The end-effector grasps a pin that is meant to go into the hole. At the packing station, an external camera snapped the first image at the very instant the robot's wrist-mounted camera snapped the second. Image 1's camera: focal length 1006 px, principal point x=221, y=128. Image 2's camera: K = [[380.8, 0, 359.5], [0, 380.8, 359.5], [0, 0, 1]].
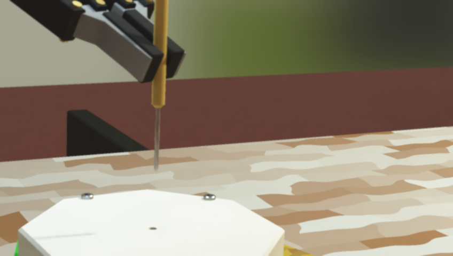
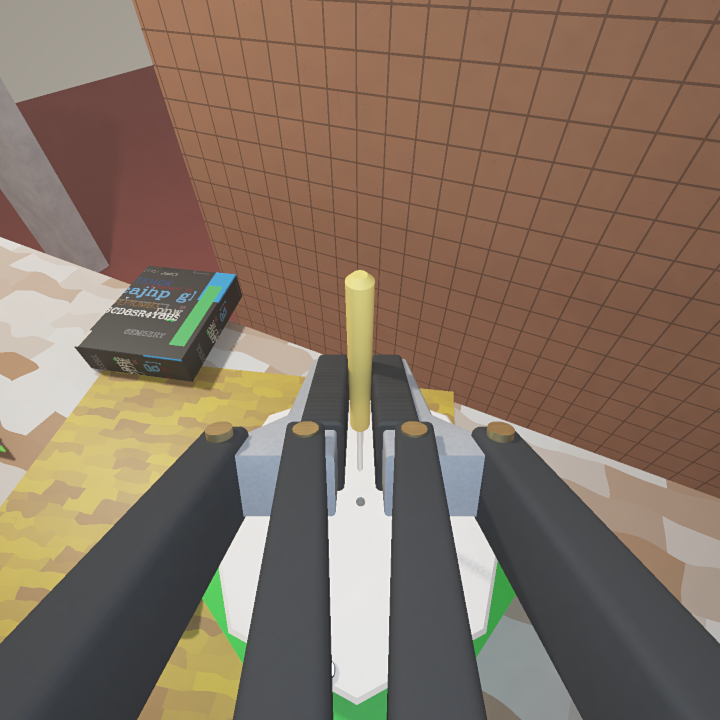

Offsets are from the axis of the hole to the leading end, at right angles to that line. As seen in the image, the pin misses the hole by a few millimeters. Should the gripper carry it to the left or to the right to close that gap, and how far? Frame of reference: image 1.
To the left, 0.7 mm
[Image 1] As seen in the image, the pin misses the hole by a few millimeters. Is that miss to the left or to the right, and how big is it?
To the right, 0.7 mm
